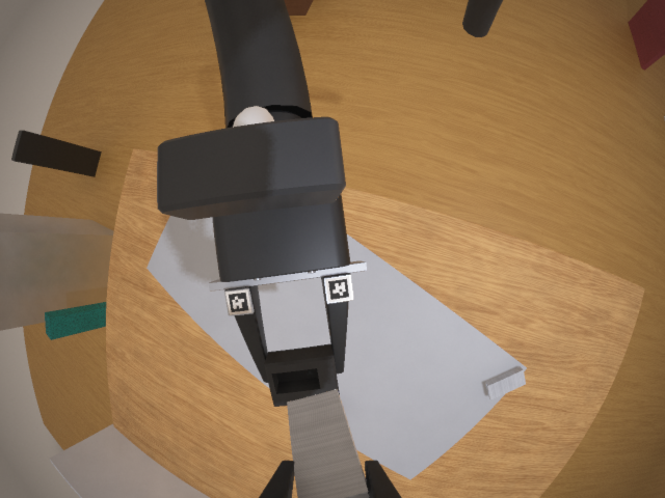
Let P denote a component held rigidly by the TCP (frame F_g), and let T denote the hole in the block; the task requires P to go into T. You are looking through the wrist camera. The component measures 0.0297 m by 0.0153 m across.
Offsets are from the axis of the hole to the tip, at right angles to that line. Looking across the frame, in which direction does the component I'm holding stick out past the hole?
To the right.
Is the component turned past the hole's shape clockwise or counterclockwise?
counterclockwise
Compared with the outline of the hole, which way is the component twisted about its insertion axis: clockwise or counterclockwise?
It's twisted counterclockwise.
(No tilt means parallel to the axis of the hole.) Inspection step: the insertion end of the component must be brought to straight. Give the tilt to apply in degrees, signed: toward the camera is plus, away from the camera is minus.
-18°
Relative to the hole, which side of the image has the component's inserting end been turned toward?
Left
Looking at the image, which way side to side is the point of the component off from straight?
Left
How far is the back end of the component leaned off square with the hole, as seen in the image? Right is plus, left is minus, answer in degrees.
6°
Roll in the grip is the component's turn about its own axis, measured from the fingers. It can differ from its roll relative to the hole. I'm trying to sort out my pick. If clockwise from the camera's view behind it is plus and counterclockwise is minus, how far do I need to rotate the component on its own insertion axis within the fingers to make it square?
14°
